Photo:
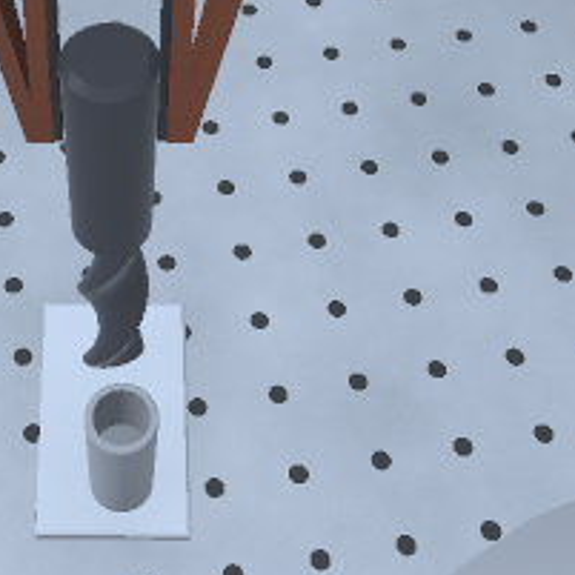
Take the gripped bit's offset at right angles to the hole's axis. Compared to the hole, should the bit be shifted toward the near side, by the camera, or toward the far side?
Toward the near side, 2.7 mm.
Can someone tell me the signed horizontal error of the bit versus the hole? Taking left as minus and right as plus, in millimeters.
-1.6 mm
